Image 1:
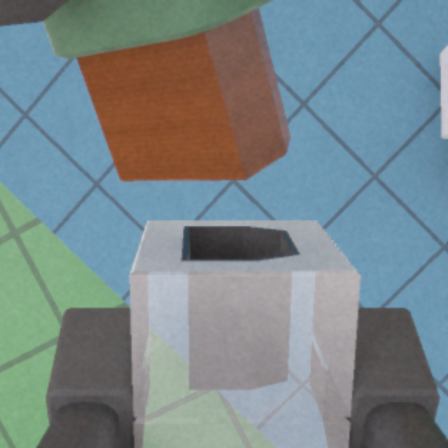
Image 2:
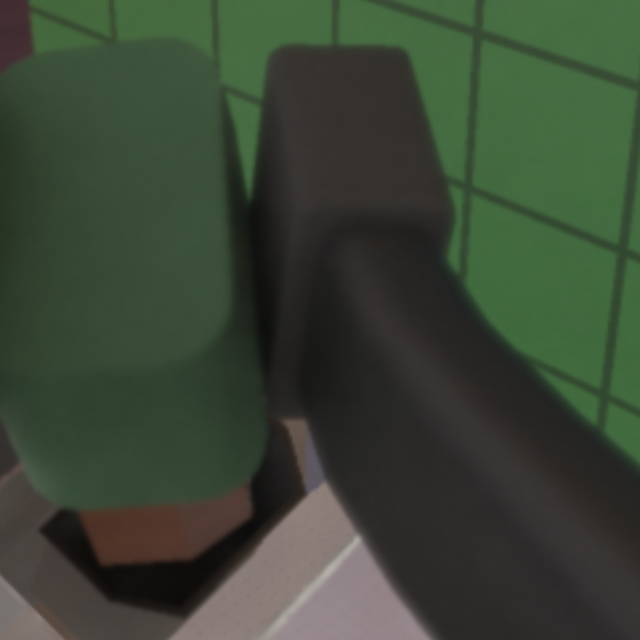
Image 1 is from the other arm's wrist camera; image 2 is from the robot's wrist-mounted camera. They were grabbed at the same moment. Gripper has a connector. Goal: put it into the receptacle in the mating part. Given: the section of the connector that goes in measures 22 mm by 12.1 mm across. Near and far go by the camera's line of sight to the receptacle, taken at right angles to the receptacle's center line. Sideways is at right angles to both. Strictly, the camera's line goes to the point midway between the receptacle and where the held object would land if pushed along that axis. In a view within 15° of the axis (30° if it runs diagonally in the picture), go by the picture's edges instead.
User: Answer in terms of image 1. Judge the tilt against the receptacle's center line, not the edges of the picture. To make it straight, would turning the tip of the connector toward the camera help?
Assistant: Yes

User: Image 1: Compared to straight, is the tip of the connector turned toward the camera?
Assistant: No

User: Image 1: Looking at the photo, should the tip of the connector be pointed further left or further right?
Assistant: It should be pointed further left.

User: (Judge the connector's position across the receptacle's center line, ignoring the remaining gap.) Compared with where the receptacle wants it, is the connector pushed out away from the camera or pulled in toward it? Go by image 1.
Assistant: Pulled in

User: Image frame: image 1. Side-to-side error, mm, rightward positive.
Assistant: -3 mm

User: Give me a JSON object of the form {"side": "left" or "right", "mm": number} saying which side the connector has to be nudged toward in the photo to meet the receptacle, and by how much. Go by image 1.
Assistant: {"side": "right", "mm": 3}
